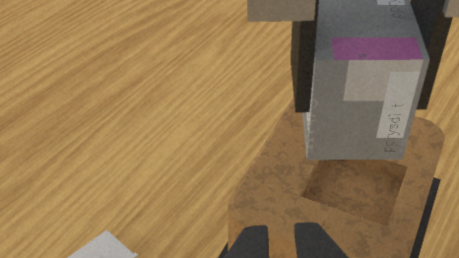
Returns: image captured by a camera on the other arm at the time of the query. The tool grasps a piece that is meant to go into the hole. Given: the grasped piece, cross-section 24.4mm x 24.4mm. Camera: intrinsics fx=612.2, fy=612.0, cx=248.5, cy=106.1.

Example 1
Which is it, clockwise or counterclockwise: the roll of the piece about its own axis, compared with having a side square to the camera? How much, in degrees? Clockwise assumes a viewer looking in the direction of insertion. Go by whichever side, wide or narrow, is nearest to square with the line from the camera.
Counterclockwise, 14°

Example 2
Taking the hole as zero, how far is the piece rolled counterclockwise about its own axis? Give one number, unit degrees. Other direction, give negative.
+25

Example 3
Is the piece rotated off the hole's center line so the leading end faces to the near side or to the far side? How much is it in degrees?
Far side, 5°

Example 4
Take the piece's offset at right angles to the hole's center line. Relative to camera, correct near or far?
Far

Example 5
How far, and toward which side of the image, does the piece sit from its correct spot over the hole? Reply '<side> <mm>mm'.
left 4.7mm

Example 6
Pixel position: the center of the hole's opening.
(356, 180)

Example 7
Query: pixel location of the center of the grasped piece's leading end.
(348, 124)

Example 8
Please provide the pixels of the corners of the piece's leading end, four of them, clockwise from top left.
(300, 93), (386, 93), (402, 159), (306, 159)

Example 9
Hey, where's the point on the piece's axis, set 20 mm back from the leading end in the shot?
(358, 68)

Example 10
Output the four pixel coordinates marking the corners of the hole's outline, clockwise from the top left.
(329, 141), (408, 165), (387, 225), (301, 195)

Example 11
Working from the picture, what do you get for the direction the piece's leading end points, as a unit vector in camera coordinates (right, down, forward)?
[0.00, 0.71, 0.70]

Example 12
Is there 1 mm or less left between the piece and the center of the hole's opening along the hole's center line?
No

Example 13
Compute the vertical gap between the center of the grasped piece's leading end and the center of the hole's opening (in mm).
24.0 mm

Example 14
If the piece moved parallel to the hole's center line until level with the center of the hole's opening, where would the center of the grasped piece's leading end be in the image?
(338, 186)

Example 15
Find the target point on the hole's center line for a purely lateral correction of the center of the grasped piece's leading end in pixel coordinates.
(368, 118)

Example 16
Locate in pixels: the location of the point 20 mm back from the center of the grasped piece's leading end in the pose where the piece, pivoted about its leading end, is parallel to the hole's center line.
(359, 64)
